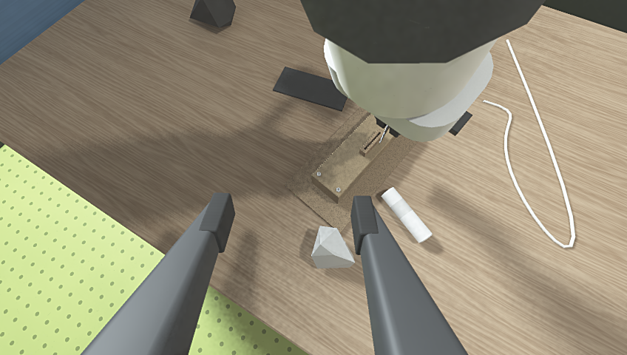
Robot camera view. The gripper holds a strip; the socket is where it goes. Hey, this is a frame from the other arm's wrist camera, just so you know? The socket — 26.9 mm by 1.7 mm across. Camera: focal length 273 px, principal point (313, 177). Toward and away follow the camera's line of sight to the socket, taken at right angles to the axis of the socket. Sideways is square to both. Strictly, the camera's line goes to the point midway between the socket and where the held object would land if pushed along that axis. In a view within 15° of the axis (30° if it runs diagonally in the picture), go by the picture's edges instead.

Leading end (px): (383, 133)
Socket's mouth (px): (372, 140)
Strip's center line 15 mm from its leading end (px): (387, 126)
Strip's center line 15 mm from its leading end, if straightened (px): (387, 124)
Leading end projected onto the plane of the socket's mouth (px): (379, 143)
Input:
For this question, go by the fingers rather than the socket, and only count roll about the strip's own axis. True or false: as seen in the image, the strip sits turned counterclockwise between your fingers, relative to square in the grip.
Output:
True
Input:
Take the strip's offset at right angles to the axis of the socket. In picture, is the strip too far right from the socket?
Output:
Yes
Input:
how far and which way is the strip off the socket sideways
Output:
7.4 mm right
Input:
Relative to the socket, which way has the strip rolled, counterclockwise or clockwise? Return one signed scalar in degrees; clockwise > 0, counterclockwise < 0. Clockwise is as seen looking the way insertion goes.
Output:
-17
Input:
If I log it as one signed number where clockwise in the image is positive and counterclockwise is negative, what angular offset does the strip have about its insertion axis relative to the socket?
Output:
-17°
